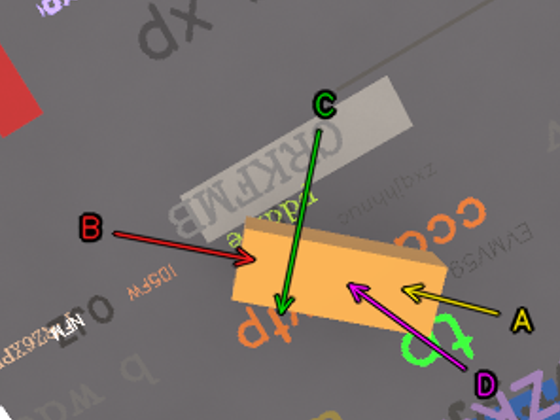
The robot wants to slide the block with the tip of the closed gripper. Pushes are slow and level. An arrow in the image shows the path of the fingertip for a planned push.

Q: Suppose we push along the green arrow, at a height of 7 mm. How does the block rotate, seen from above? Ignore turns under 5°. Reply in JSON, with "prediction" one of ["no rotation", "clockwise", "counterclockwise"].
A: {"prediction": "counterclockwise"}
